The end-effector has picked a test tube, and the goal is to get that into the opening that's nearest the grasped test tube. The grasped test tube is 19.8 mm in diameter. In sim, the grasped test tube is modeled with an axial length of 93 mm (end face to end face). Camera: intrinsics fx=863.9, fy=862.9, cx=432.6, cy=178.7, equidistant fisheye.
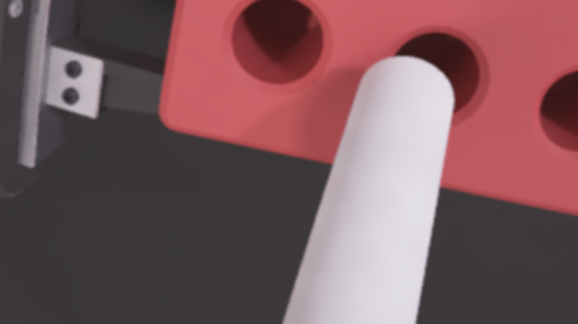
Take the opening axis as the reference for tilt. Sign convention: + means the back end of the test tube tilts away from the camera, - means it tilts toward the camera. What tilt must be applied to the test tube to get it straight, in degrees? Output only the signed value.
-12.3
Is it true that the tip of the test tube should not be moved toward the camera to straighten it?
Yes
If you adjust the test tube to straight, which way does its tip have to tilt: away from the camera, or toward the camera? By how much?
Away from the camera, 12.3 degrees
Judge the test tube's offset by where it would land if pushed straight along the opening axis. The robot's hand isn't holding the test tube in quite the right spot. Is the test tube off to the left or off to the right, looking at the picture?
It's off to the left.
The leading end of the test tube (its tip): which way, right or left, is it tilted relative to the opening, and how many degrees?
Right, 13.7°
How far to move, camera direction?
2 mm away from the camera.
